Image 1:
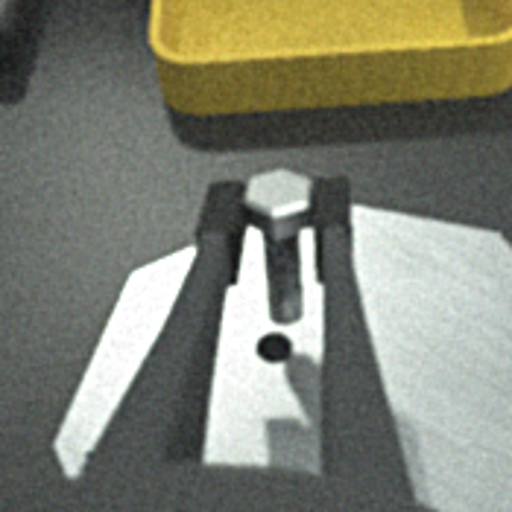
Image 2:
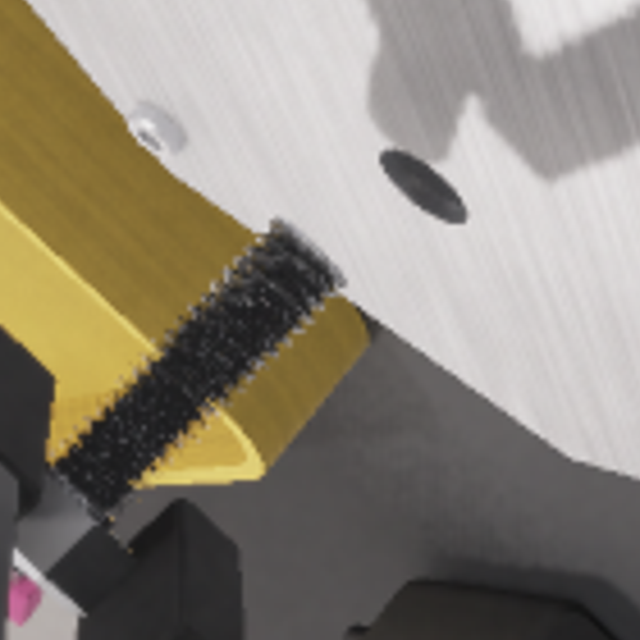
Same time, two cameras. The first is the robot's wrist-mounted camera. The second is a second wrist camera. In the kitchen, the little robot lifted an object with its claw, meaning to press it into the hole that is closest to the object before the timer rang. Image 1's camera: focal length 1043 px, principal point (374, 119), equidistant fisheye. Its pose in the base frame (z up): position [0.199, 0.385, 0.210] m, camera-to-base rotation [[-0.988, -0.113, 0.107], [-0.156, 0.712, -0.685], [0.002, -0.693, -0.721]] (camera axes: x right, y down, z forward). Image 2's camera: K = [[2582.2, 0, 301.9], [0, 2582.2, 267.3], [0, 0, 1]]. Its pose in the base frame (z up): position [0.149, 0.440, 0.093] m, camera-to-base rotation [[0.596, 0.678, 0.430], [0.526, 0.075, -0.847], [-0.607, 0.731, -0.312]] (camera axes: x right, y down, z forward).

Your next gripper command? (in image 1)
Tilt the object's back end 3 degrees left and 12 degrees closer to the camera, pivoting on its tip. Move the object 3.3 mm left and 1.7 mm closer to the camera. Then guide it straight in.
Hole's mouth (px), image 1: (274, 347)
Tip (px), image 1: (285, 314)
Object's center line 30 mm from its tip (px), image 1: (278, 200)
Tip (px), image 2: (312, 248)
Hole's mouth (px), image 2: (423, 187)
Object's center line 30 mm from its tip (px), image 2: (39, 531)
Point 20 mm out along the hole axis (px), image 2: (266, 378)
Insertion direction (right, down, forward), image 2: [0.61, -0.73, 0.31]
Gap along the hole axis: 9.3 mm
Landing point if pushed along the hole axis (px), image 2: (384, 162)
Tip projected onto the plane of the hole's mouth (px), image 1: (288, 338)
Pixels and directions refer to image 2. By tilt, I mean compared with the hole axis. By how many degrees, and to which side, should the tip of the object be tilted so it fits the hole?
4° to the left
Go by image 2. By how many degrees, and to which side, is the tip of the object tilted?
4° to the right
